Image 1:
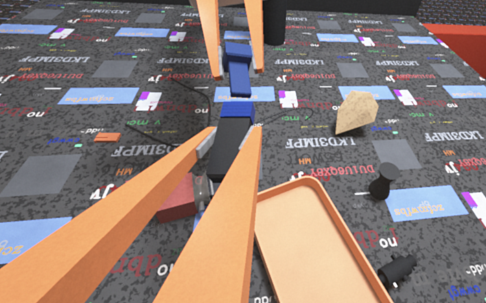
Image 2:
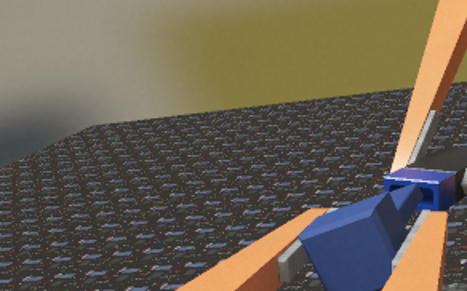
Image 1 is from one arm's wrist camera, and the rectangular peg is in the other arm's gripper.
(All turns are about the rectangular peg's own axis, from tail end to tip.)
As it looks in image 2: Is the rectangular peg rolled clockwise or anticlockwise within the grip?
anticlockwise
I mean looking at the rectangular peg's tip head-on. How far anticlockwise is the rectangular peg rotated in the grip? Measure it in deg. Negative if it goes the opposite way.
-22
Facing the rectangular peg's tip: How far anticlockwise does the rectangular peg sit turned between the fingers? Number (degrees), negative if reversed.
-22
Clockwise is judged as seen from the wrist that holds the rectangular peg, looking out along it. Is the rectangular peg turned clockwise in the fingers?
no
